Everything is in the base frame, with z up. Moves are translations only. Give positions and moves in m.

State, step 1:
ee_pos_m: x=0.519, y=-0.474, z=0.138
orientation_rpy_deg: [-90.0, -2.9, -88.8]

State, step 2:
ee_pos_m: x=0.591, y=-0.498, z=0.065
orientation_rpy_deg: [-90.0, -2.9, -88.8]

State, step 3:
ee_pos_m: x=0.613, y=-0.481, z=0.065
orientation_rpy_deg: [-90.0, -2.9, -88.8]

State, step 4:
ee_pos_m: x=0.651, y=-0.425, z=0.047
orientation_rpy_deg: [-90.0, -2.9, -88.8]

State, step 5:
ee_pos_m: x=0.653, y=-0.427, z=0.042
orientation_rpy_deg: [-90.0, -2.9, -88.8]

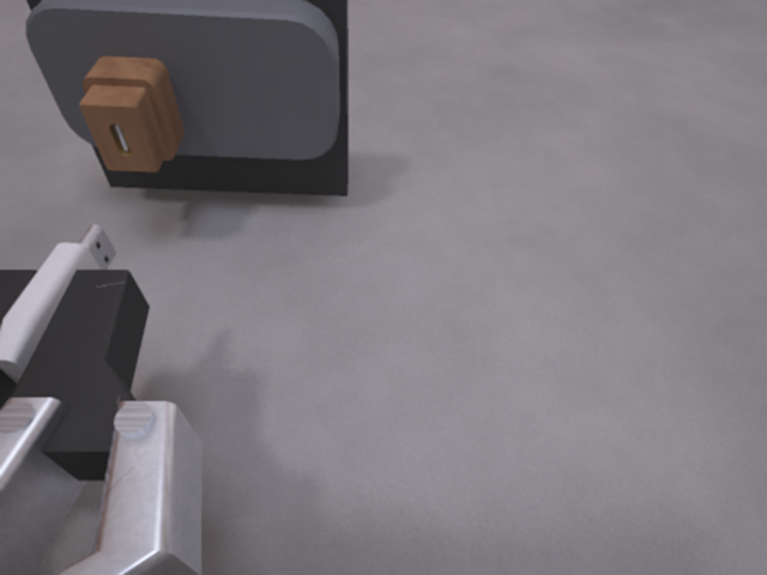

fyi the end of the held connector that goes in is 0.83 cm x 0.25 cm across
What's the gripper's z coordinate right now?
0.042 m
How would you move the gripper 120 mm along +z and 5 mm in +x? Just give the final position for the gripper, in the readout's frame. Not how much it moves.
x=0.658, y=-0.427, z=0.162
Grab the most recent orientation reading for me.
[-90.0, -2.9, -88.8]
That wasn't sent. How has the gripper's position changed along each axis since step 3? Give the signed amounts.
x=0.040, y=0.054, z=-0.023
